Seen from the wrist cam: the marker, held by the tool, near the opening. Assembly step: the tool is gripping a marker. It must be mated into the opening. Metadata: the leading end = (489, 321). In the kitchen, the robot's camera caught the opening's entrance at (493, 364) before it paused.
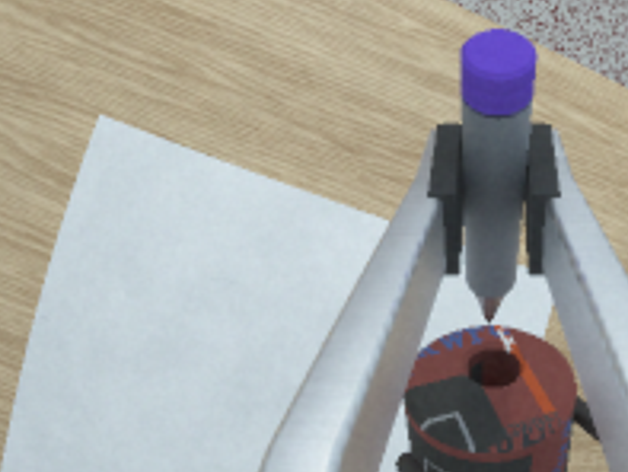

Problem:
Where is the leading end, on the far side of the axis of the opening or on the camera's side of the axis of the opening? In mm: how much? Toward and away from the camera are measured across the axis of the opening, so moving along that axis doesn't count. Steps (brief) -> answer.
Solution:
Leading end at (489, 321), opening at (493, 364)
Gap along the axis ≈ 11.9 mm
Pushed straight in, it lands at (489, 348)
Its miss has a component of 15.8 px away from the camera
Scale that way ≈ 2.22 px/mm
Offset = 15.8 / 2.22 = 7.1 mm
=> far side, 7.1 mm
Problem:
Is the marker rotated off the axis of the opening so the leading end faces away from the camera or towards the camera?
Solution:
away
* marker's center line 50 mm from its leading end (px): (492, 233)
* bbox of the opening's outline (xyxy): [466, 344, 521, 384]
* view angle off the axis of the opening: 44°
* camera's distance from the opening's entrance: 22.6 cm
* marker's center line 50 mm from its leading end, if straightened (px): (488, 184)
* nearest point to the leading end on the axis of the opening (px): (493, 337)
